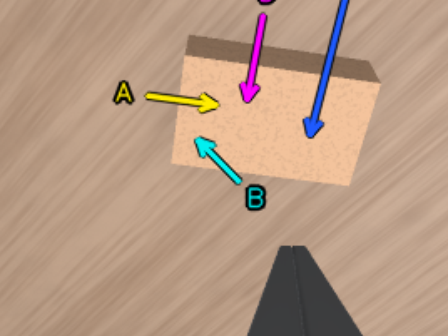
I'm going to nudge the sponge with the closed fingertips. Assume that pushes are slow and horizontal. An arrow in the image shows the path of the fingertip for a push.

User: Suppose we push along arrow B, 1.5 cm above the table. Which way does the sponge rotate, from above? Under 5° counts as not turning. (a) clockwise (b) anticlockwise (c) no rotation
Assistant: a
